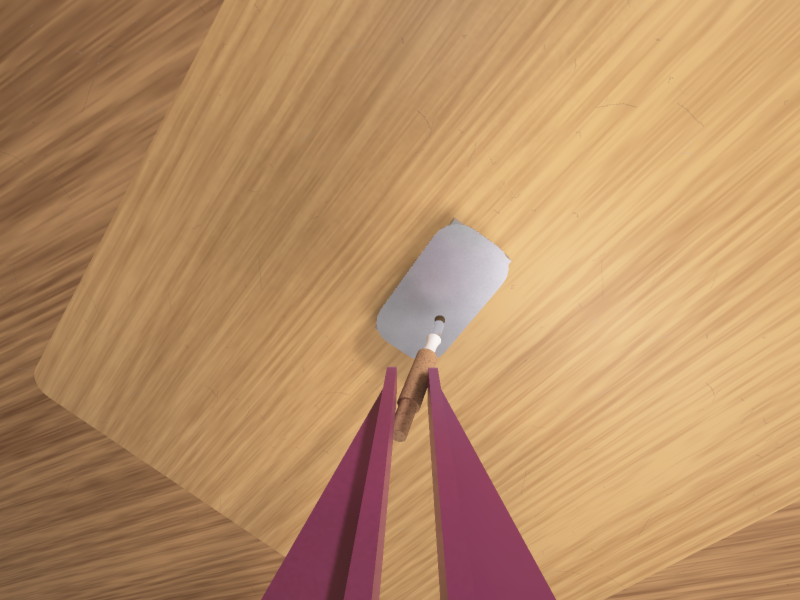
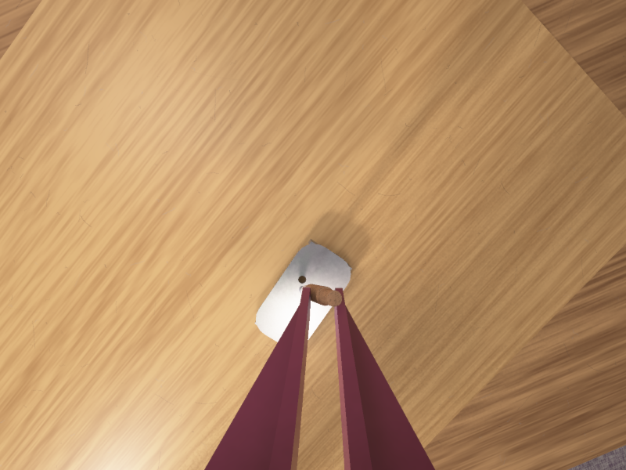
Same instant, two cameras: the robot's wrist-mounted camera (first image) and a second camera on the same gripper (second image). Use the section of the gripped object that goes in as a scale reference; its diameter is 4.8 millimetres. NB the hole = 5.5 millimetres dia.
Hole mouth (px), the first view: [439, 320]
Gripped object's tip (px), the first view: [439, 324]
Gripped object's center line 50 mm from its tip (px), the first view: [409, 403]
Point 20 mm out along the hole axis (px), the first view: [438, 337]
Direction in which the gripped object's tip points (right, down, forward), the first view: [0.31, -0.57, 0.76]
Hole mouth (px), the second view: [302, 279]
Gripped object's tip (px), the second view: [302, 289]
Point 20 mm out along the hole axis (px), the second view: [302, 289]
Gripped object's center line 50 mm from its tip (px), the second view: [324, 295]
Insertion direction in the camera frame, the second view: [-0.05, -0.15, 0.99]
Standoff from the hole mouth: 11.7 mm
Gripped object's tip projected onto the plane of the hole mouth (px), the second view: [302, 284]
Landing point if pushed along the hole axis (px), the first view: [440, 314]
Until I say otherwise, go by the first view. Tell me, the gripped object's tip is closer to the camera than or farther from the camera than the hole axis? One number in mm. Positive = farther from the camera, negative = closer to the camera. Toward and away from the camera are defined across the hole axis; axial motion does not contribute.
-3.1
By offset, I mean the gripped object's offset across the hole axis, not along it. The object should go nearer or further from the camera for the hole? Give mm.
Further, 3.1 mm.
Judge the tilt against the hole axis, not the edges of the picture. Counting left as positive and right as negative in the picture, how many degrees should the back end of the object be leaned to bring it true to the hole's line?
-12°
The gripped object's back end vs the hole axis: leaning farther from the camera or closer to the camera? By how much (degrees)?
Farther, 16°
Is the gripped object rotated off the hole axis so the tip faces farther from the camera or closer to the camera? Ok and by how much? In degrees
Closer, 16°
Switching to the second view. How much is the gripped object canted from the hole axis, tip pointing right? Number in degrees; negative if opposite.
-12
